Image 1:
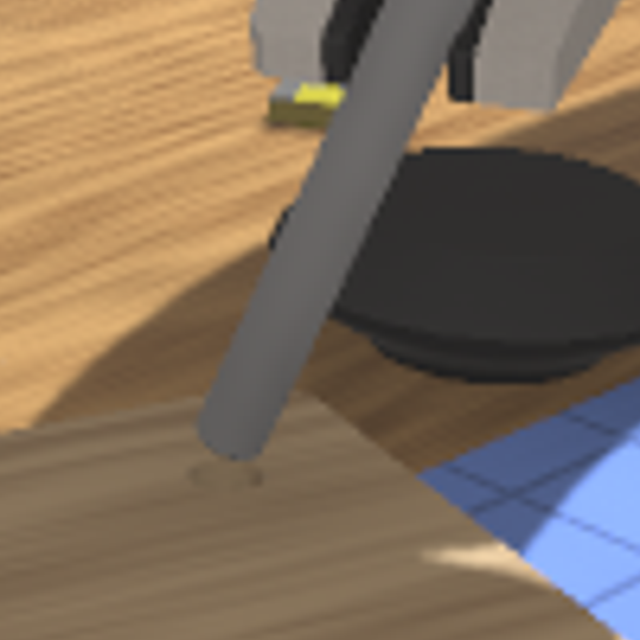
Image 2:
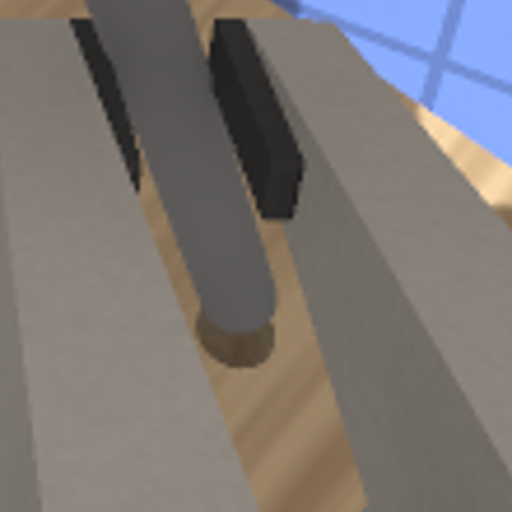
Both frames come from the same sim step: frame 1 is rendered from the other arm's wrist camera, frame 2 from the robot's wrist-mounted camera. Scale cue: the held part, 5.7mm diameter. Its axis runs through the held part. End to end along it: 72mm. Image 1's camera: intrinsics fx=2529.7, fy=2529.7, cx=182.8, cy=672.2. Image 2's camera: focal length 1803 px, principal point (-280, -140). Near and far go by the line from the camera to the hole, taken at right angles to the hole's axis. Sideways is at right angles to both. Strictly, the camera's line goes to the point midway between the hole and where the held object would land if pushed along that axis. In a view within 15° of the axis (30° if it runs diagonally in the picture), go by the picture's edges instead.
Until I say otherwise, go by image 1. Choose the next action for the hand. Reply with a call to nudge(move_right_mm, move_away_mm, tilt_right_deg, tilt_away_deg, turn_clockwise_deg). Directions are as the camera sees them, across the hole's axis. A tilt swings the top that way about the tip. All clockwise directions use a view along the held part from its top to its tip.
nudge(0.0, 1.0, -19, 8, 0)
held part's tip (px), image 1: (226, 441)
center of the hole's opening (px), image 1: (226, 475)
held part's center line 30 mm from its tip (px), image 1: (378, 111)
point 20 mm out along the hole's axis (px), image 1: (235, 234)
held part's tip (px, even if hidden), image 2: (239, 300)
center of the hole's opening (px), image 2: (235, 331)
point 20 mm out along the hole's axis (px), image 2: (301, 211)
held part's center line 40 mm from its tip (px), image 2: (143, 19)
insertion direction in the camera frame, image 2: [0.00, 0.61, 0.79]
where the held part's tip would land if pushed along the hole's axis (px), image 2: (230, 319)
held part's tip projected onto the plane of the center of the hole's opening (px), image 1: (225, 480)
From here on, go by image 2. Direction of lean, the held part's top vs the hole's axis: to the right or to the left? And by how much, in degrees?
left, 17.8°
